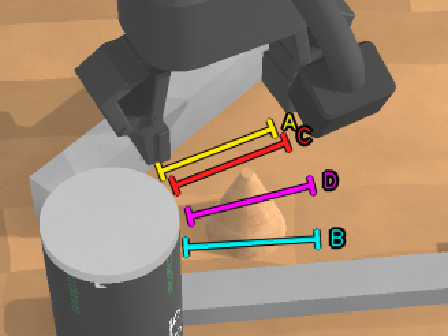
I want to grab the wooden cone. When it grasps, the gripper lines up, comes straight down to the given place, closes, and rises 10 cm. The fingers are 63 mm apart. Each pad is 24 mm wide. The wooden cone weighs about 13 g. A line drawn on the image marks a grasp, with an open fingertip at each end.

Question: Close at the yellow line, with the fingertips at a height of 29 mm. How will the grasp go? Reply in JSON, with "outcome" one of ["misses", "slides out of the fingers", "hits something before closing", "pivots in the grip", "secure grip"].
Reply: {"outcome": "misses"}
